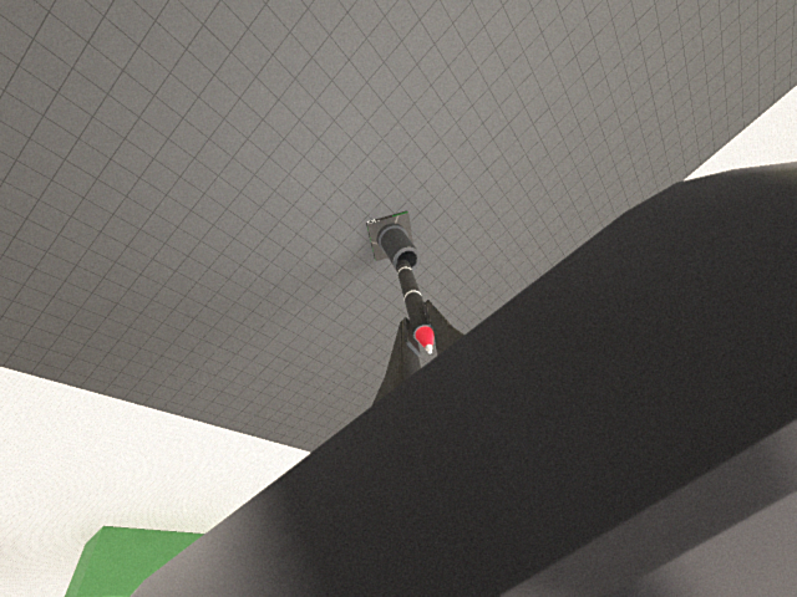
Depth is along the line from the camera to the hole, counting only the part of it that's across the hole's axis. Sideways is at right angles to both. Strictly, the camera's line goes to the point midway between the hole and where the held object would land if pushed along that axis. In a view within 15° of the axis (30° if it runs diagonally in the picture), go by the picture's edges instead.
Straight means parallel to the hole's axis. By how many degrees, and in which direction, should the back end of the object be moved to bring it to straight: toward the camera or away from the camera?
13°, away from the camera
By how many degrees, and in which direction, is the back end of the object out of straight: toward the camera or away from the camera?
13°, toward the camera
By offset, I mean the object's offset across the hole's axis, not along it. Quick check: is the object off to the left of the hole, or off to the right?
It's off to the left.
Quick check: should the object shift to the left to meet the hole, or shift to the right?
It should shift to the right.
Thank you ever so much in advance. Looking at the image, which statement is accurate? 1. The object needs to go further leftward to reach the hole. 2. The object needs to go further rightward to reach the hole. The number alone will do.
2
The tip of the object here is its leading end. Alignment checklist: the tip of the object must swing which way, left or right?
left
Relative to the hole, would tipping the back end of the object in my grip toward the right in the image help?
Yes
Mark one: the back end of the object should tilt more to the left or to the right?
right
